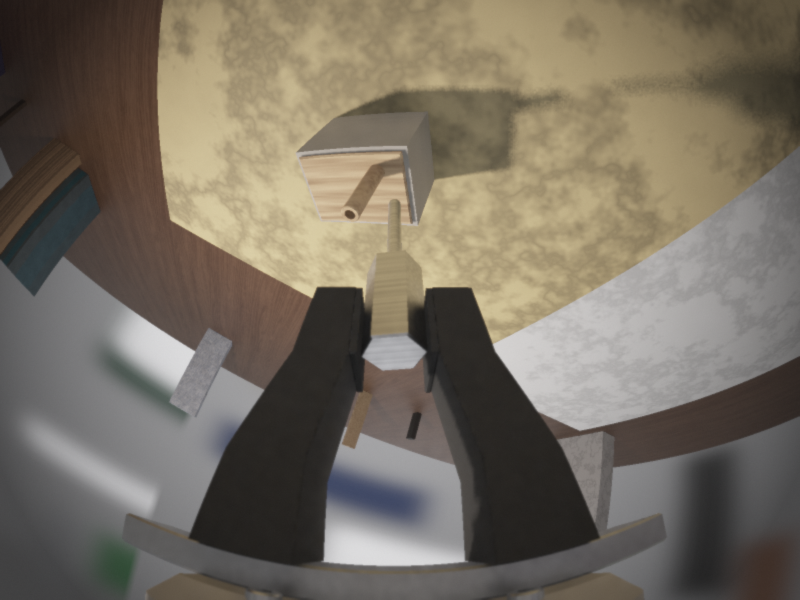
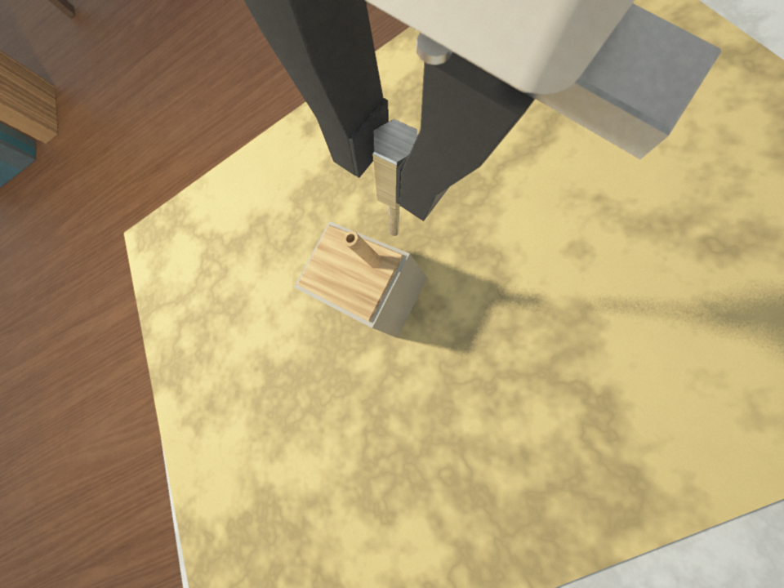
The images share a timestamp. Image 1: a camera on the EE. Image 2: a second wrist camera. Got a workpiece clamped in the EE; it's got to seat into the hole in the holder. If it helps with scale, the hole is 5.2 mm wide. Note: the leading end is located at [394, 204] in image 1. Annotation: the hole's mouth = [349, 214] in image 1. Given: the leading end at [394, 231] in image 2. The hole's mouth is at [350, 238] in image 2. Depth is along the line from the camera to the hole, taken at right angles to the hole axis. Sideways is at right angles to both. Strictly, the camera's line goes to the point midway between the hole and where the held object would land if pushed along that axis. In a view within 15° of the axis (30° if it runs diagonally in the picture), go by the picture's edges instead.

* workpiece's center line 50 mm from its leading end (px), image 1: [394, 297]
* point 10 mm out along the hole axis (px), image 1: [341, 229]
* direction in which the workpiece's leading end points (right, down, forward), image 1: [-0.01, -0.71, 0.70]
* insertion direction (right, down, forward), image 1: [0.26, -0.78, 0.57]
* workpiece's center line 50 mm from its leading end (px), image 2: [394, 174]
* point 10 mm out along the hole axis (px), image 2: [342, 230]
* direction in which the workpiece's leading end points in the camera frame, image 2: [0.00, 0.21, 0.98]
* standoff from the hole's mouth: 5.3 mm
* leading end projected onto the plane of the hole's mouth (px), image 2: [397, 236]
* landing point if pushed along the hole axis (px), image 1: [398, 196]
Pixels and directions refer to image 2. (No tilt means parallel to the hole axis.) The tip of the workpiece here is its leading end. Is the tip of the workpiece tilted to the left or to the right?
The tip is tilted to the left.
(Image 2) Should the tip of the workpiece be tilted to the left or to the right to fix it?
The tip should be tilted to the right.
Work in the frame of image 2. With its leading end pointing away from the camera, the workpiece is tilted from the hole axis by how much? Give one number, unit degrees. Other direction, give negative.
13
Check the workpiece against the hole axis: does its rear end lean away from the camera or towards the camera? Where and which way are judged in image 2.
towards
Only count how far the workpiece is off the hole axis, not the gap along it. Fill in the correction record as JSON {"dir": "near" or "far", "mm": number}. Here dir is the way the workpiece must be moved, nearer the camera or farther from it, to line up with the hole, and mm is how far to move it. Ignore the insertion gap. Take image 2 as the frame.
{"dir": "far", "mm": 18.0}
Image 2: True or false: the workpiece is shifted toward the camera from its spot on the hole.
True
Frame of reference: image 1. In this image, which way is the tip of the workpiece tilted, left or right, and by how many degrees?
Left, 10 degrees
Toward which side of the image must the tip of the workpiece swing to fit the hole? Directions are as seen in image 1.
Right
